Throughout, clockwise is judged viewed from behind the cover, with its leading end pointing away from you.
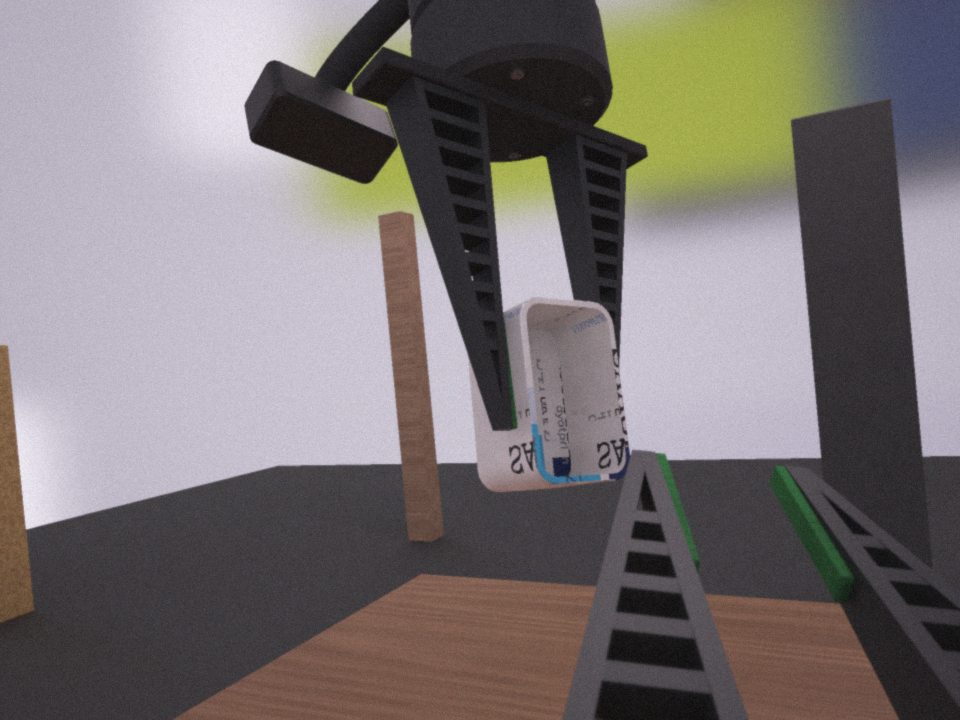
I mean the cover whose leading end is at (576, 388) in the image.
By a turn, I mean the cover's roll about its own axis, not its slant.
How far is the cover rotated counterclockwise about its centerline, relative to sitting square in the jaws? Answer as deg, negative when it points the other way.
0

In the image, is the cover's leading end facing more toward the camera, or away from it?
toward

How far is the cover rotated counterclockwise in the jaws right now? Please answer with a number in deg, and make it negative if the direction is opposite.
0
